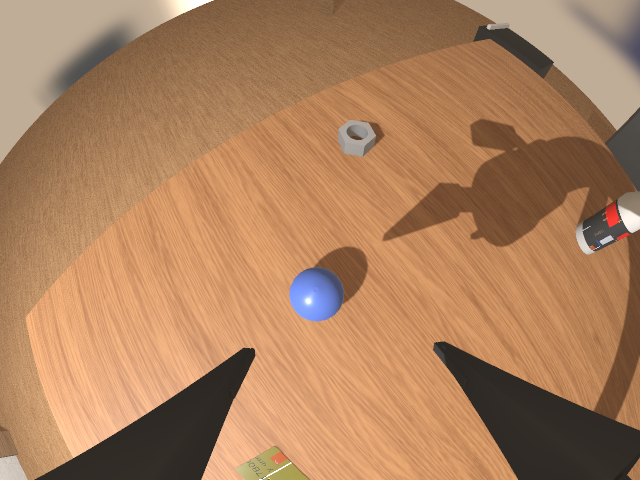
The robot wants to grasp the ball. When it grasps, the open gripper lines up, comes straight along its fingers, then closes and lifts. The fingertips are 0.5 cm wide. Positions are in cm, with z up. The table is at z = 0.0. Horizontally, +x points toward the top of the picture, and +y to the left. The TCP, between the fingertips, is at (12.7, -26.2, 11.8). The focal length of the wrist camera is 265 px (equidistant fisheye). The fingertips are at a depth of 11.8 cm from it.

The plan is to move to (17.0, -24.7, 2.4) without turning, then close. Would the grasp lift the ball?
Yes.

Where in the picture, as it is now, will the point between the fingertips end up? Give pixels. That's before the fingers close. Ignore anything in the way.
(318, 294)

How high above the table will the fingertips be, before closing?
2.4 cm

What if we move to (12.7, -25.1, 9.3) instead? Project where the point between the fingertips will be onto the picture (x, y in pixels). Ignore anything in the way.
(323, 350)

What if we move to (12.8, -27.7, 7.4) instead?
(364, 346)

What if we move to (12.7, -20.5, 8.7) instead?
(248, 346)

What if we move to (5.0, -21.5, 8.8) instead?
(264, 462)
